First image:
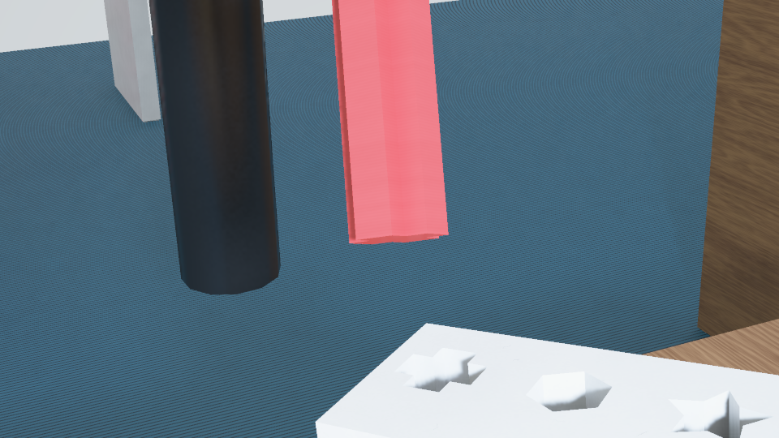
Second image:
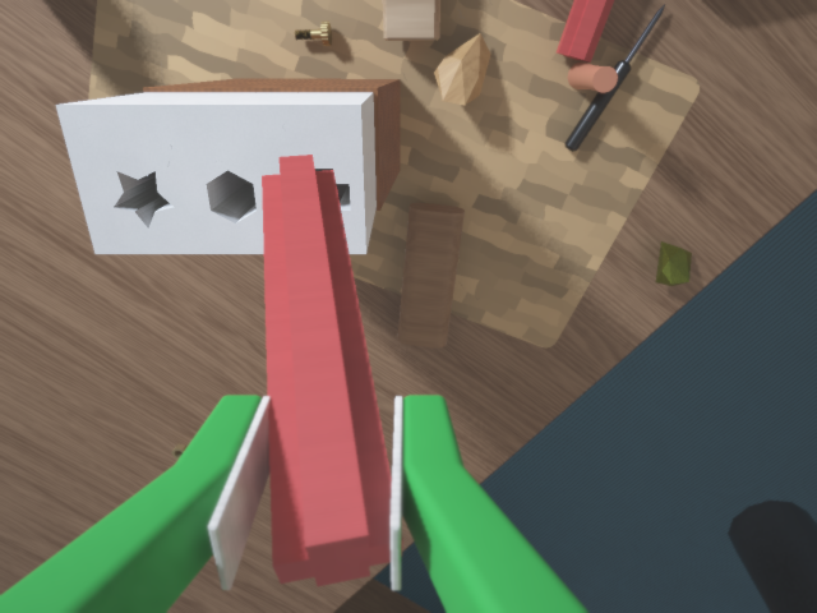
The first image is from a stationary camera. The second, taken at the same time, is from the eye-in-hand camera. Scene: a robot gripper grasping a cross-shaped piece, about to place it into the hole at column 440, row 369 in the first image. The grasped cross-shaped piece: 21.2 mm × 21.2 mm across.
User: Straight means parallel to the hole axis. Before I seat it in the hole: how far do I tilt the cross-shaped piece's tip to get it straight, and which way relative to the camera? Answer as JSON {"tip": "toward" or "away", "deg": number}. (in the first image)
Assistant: {"tip": "away", "deg": 25}
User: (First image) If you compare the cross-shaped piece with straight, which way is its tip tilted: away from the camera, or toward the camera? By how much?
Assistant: Toward the camera, 25 degrees
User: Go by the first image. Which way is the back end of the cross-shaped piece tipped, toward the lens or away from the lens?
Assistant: Away from the lens
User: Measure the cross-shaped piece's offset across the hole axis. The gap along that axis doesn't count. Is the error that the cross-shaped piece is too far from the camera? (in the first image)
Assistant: No
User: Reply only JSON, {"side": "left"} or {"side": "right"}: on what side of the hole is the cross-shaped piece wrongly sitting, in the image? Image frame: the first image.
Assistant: {"side": "left"}
